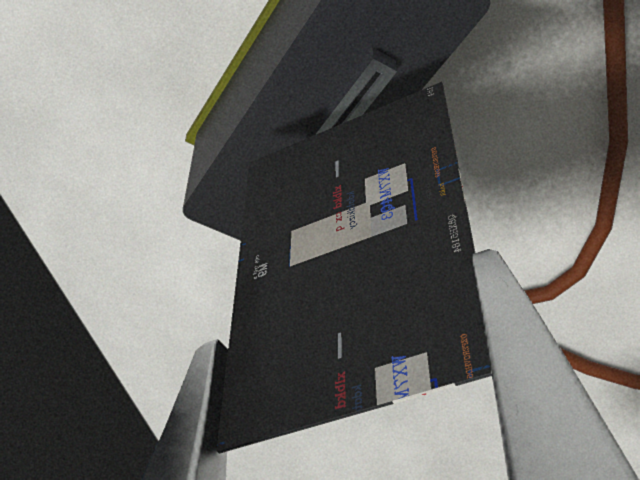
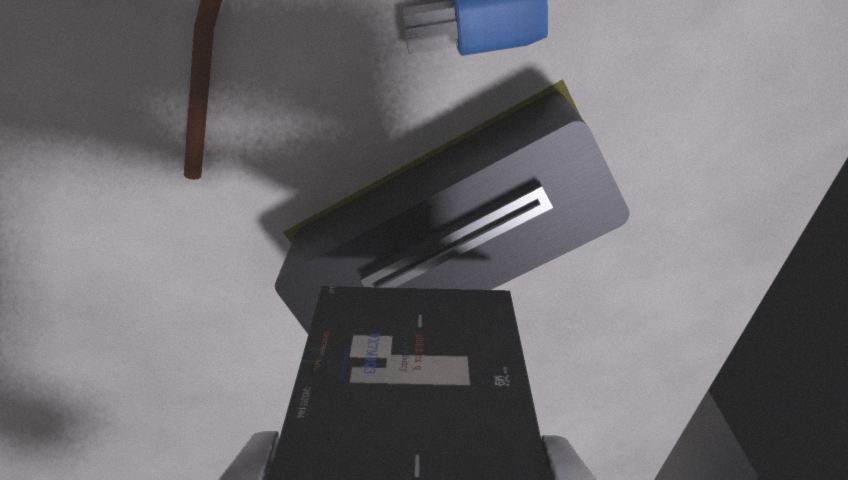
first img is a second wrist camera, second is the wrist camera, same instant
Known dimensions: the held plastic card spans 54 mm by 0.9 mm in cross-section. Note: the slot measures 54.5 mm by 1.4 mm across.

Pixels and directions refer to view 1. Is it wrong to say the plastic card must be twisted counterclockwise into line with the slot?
No
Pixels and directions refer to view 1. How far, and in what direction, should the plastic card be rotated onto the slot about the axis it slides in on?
31 degrees counterclockwise
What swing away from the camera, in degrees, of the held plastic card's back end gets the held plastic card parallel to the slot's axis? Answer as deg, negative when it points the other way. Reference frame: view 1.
1
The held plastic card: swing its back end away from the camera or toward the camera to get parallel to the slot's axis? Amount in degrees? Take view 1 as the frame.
1 deg away
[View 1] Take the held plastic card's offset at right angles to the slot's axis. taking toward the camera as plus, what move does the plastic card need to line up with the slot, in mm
-13.9 mm
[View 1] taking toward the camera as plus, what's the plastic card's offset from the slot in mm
+13.9 mm
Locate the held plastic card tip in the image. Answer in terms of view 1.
(342, 124)
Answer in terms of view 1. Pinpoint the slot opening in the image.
(322, 146)
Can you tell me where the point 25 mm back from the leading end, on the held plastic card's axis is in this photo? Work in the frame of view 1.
(343, 188)
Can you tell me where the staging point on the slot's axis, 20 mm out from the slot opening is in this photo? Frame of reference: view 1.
(322, 195)
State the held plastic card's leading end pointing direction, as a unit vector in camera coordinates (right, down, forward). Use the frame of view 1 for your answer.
[0.01, -0.69, 0.72]
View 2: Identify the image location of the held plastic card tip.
(415, 289)
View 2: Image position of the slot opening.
(454, 244)
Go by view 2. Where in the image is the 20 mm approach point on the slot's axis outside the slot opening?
(457, 276)
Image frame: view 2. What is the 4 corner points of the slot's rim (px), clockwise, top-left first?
(376, 282), (534, 201), (536, 205), (378, 285)
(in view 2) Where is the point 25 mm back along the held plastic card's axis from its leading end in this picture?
(414, 338)
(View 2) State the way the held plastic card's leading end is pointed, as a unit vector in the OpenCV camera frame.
[0.01, -0.43, 0.90]
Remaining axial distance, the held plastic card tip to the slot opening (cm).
0.90 cm
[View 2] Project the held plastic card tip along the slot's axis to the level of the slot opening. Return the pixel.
(416, 274)
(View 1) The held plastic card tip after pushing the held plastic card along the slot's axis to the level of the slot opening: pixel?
(341, 103)
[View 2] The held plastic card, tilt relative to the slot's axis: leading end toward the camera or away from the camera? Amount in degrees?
1 deg toward
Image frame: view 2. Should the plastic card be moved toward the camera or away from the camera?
toward the camera
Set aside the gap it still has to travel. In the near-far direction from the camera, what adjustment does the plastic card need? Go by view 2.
Move it nearer the camera.
